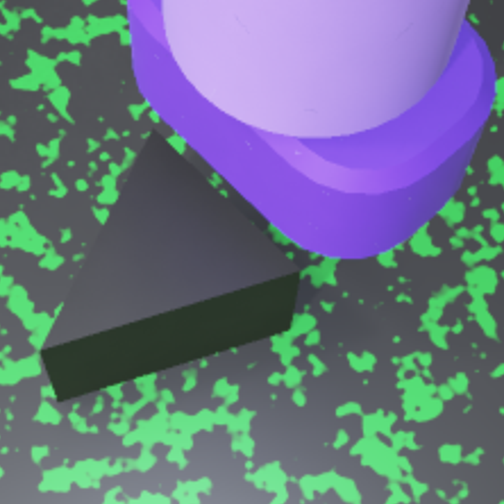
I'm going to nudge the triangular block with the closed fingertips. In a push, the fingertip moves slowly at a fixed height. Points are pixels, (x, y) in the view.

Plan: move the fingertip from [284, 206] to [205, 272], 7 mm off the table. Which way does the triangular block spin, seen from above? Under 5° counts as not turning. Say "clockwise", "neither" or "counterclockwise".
neither
